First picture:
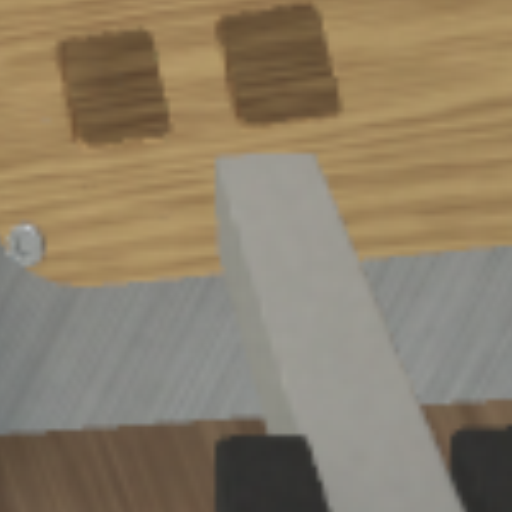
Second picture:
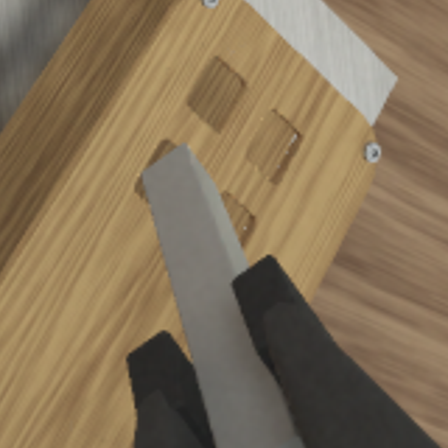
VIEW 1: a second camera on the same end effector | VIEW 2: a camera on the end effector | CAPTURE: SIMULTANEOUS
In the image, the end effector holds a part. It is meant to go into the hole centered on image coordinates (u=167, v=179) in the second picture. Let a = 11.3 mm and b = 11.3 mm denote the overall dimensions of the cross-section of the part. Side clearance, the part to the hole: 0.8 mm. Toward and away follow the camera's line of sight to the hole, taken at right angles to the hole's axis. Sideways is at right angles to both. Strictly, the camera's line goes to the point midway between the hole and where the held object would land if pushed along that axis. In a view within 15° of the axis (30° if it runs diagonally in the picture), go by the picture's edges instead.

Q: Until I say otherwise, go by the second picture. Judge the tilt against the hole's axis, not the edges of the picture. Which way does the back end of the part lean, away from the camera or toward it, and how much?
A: Toward the camera, 19 degrees.
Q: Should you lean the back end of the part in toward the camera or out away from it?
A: away
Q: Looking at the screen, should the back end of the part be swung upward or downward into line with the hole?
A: upward
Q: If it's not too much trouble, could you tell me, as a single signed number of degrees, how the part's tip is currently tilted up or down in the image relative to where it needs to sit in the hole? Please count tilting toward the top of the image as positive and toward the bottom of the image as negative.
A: +18°
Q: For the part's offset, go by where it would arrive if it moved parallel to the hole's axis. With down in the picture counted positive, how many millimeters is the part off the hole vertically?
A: -1.0 mm
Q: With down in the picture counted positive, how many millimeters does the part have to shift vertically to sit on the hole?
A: 1.0 mm
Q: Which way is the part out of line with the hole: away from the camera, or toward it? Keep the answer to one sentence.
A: It is out of line toward the camera.
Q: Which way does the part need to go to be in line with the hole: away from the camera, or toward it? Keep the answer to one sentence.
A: It needs to go away from the camera.
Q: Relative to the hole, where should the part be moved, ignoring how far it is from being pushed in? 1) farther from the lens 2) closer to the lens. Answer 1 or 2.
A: 1
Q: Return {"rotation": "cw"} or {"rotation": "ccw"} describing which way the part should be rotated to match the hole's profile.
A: {"rotation": "ccw"}
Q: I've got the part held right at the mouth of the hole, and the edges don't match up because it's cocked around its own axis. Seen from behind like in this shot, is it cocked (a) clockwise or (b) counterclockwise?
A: a
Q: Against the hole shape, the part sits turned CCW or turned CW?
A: CW
